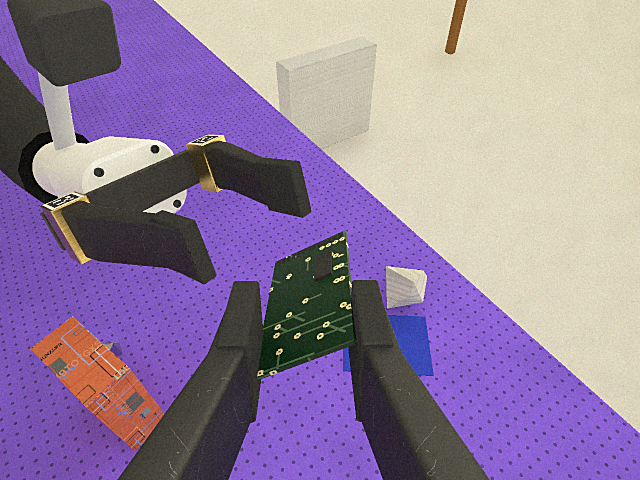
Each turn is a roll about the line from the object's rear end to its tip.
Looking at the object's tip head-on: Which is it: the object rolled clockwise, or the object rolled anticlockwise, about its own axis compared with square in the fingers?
clockwise
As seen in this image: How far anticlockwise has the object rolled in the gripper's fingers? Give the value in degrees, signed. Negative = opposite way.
+28.3
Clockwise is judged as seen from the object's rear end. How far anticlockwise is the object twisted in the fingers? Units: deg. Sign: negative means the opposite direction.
+28.3
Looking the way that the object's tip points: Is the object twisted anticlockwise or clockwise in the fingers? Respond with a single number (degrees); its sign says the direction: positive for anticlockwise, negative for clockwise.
+28.3
